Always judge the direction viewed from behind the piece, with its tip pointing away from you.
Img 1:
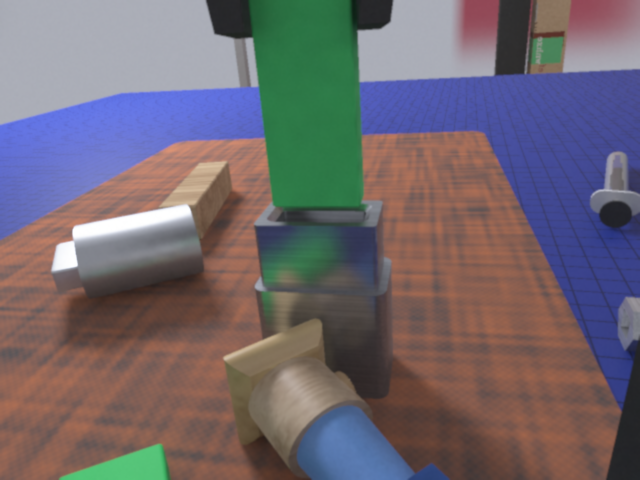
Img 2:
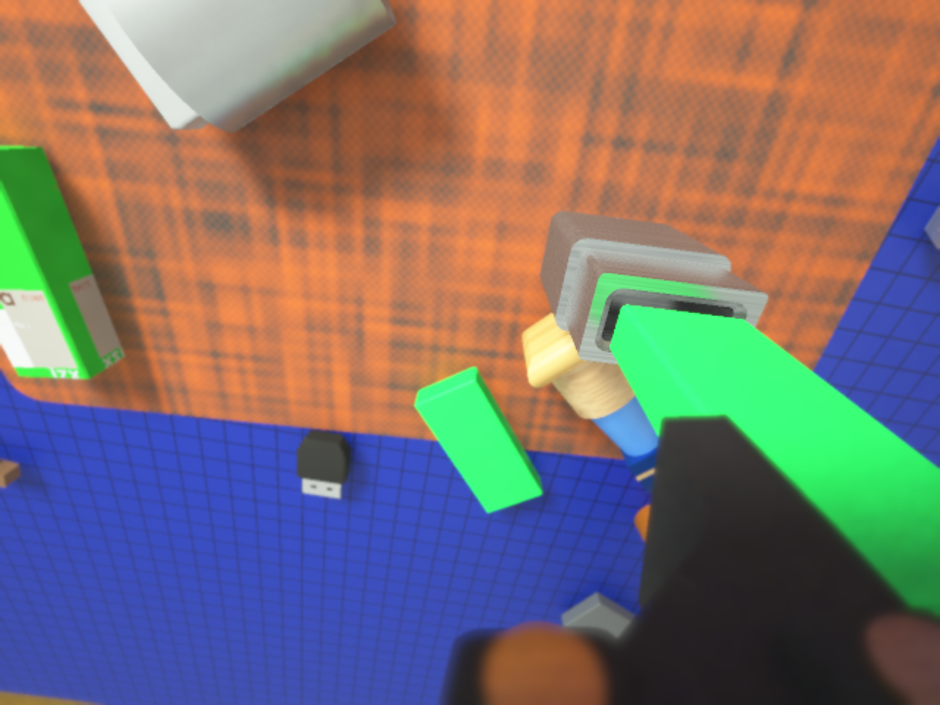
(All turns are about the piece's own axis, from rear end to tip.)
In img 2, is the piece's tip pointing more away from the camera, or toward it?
Away

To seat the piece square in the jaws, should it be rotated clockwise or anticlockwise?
Anticlockwise
